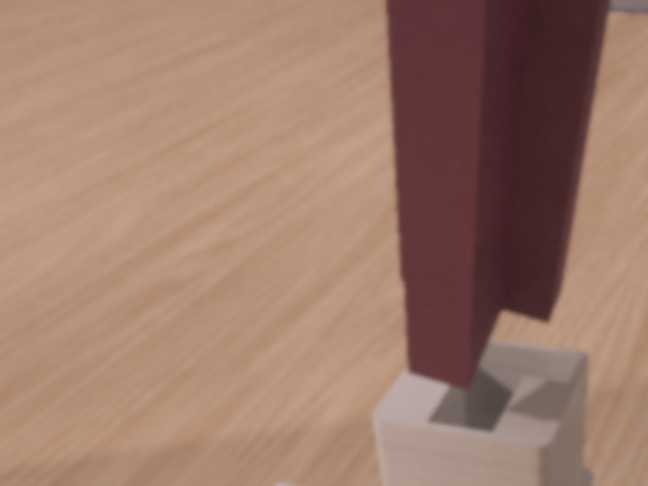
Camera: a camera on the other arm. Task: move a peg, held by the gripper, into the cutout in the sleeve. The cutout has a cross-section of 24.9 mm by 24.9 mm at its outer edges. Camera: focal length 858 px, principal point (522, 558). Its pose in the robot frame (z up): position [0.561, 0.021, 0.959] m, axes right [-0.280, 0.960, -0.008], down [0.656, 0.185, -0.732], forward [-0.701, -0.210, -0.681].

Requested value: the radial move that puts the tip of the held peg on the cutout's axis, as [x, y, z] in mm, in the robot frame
[-1.5, 2.3, 0.0]
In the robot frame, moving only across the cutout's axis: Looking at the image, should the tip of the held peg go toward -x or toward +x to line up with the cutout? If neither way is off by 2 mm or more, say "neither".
neither
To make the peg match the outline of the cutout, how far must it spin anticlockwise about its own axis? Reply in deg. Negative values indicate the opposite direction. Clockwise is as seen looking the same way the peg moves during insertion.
0
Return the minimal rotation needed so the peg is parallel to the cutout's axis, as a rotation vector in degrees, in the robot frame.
[11, -17, 0]
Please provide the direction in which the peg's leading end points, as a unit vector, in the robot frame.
[-0.29, -0.18, -0.94]
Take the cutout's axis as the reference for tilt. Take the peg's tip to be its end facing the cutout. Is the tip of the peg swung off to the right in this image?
No.
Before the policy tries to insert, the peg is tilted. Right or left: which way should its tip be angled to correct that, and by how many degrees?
Right, 4 degrees
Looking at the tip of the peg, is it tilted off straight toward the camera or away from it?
Away
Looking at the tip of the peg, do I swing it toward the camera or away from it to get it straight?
Toward
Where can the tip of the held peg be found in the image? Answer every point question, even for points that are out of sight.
(464, 323)
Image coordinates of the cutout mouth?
(485, 383)
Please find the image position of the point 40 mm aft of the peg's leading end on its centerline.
(474, 57)
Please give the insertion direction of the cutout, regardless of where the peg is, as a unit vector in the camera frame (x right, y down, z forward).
[0.01, 0.73, 0.68]
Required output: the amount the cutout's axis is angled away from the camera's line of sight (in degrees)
59°
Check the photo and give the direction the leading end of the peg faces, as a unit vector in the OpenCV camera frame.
[-0.09, 0.47, 0.88]
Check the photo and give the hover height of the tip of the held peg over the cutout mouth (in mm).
10.7 mm
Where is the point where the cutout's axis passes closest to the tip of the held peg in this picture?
(482, 320)
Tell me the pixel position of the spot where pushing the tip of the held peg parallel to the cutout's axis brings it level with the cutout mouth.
(468, 386)
